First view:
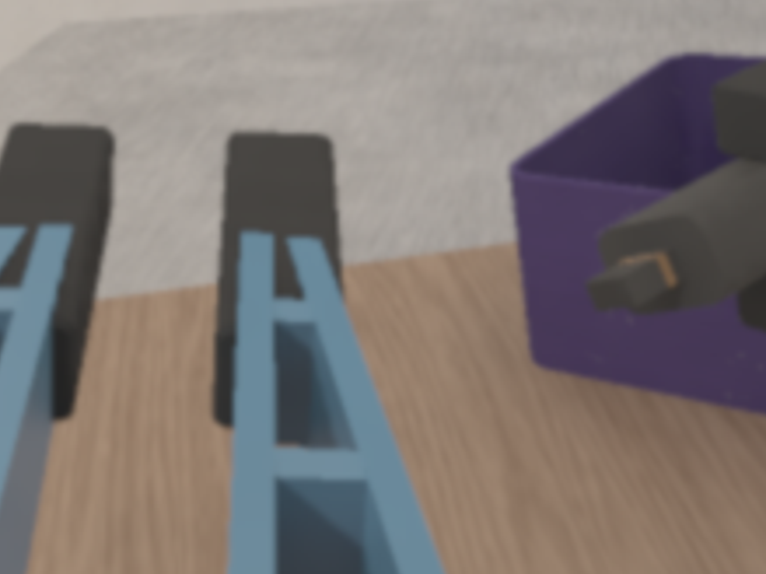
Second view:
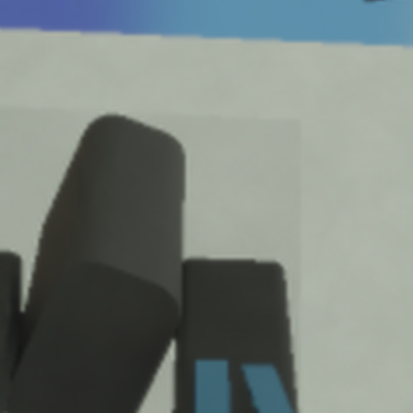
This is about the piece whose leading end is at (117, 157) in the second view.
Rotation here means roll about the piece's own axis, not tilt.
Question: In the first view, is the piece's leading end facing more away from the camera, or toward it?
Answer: toward

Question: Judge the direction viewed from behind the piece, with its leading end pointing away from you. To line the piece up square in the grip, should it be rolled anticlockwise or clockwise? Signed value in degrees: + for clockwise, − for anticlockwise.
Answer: -21
